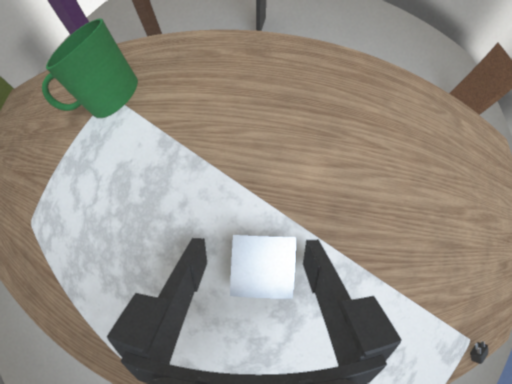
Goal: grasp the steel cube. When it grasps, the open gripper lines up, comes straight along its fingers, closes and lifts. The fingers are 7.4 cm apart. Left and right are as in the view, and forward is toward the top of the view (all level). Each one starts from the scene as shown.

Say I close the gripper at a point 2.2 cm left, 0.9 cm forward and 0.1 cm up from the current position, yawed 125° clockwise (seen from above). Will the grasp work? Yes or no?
No

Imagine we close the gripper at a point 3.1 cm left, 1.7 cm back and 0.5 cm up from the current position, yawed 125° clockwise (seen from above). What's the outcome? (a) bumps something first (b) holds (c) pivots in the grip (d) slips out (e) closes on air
a

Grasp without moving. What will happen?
It's held firmly, and lifts cleanly.
